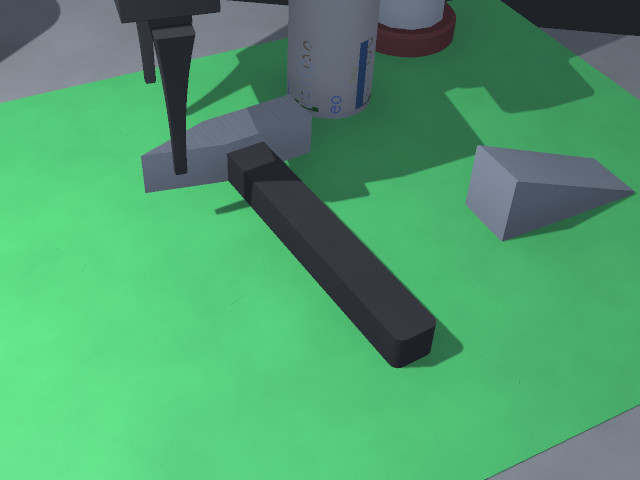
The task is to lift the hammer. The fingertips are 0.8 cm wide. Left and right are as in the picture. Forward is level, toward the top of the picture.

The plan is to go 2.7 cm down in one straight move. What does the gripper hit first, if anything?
Nothing
